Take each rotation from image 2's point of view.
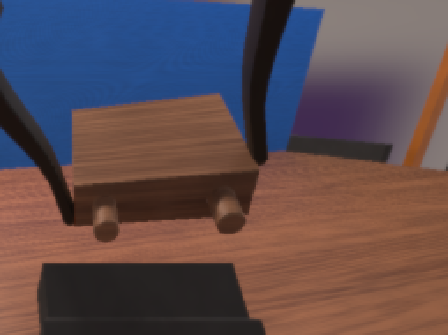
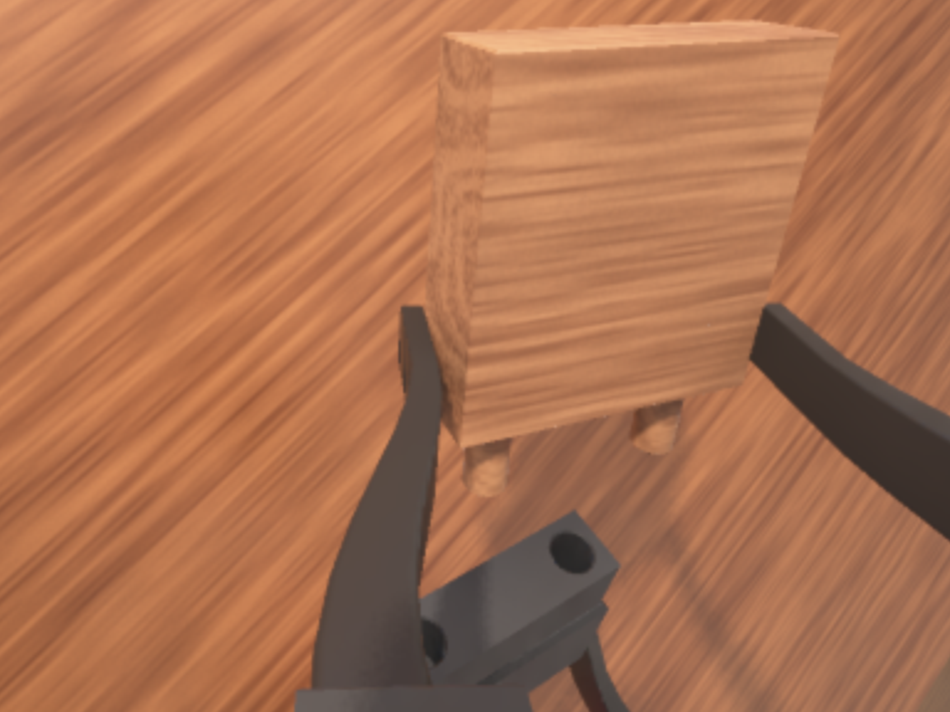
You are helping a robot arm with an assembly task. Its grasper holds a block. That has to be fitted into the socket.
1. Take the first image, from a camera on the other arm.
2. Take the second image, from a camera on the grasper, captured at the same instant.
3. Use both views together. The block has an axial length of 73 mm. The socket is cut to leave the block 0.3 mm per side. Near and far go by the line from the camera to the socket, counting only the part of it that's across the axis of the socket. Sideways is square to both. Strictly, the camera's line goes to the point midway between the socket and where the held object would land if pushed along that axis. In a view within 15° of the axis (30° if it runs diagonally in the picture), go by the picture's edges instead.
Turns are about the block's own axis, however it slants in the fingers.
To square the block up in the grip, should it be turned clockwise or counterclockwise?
Clockwise
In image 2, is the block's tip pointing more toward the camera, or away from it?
Away
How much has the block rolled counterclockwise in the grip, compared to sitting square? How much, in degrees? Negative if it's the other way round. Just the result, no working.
16
